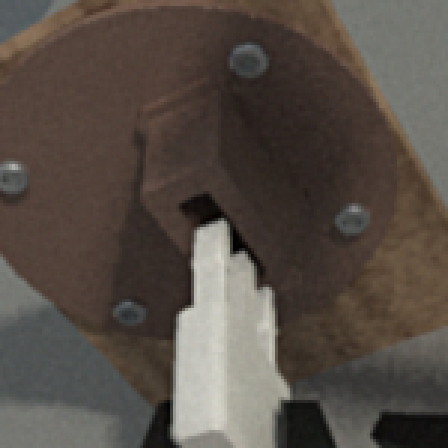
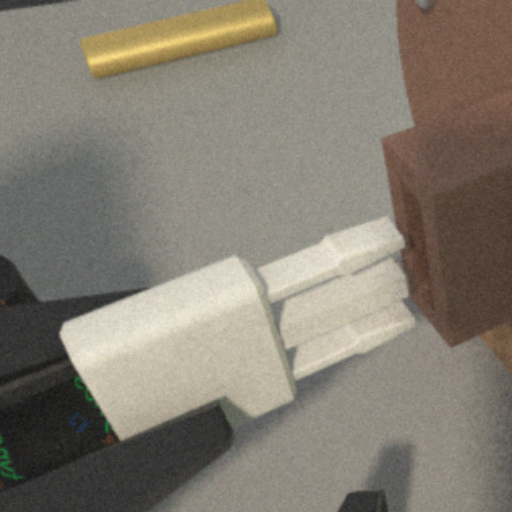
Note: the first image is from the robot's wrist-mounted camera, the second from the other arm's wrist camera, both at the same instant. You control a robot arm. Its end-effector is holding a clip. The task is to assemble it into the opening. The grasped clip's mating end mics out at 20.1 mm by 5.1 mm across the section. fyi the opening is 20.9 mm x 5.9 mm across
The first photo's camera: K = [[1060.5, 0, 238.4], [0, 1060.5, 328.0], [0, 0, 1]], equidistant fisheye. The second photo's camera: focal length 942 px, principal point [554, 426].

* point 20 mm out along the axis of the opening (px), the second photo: [287, 304]
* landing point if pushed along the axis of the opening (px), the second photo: [422, 264]
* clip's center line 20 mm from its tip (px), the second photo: [270, 330]
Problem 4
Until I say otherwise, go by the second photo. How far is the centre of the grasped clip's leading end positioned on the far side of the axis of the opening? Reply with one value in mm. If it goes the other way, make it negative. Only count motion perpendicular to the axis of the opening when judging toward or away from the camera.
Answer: 1
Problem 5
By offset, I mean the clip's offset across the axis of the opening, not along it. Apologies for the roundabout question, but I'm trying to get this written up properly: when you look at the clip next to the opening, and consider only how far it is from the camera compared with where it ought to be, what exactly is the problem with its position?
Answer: It's too far from the camera
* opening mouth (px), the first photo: [224, 241]
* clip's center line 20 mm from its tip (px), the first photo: [235, 353]
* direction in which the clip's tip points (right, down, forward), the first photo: [-0.01, -0.72, 0.70]
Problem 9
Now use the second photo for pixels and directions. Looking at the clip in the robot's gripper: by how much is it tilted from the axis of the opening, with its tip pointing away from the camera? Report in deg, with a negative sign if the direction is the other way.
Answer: 0.0
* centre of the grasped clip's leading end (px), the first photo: [235, 262]
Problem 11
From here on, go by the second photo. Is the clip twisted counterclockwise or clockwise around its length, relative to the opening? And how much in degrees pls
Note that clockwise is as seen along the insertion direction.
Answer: clockwise, 2.7°
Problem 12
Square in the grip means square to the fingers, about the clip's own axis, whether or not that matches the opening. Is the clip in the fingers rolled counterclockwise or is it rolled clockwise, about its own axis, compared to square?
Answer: counterclockwise
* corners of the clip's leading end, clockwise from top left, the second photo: [385, 215], [403, 237], [416, 327], [400, 305]
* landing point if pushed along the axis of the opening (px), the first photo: [235, 248]
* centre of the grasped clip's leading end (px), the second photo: [401, 273]
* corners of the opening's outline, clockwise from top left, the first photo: [175, 204], [207, 190], [270, 275], [240, 287]
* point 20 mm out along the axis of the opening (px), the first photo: [223, 329]
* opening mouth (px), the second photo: [418, 249]
